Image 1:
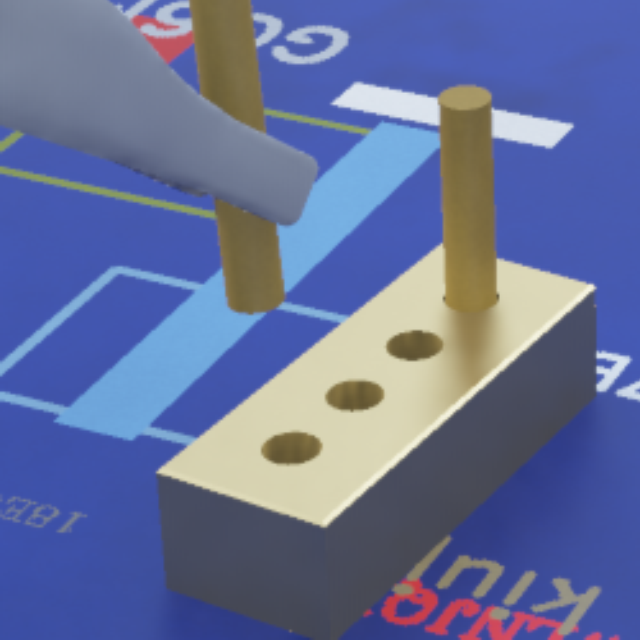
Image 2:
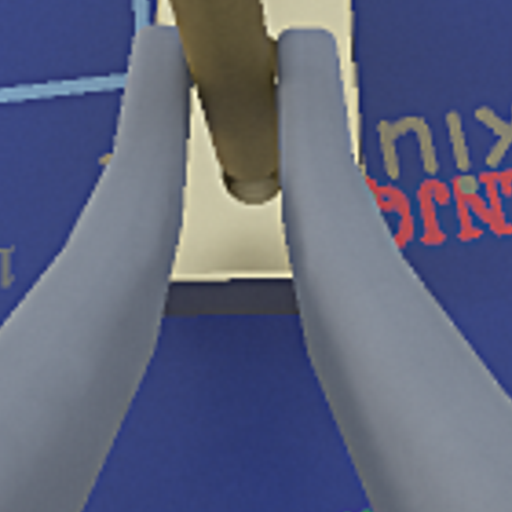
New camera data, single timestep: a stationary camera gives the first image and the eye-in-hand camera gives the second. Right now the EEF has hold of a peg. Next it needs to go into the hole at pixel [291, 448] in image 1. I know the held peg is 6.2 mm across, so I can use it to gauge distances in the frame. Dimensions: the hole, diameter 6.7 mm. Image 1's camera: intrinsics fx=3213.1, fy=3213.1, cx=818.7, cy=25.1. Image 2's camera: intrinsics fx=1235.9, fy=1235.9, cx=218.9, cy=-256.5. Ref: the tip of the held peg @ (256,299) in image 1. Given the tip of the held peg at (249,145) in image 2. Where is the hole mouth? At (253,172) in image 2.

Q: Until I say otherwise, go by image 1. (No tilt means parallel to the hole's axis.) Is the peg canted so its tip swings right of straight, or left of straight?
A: Right

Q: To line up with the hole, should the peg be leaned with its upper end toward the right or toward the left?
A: Its upper end should be leaned toward the right.

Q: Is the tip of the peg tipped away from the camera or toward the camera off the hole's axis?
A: Toward

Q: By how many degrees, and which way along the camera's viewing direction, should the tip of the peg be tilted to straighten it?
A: 2° away from the camera

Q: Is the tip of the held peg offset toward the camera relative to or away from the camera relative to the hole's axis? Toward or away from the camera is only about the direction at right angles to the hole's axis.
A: Toward

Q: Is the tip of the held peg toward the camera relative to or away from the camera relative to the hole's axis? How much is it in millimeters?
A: Toward, 3.6 mm
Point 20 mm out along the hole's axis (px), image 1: (282,290)
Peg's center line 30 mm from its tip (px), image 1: (224,42)
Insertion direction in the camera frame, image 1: [-0.02, 0.90, 0.43]
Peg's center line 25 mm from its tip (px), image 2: (222,26)
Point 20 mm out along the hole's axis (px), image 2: (250,100)
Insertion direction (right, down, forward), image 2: [0.04, 0.60, 0.80]
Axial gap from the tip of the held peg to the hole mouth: 21.2 mm
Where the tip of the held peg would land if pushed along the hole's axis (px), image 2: (254,217)
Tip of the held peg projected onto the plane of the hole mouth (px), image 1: (267,468)
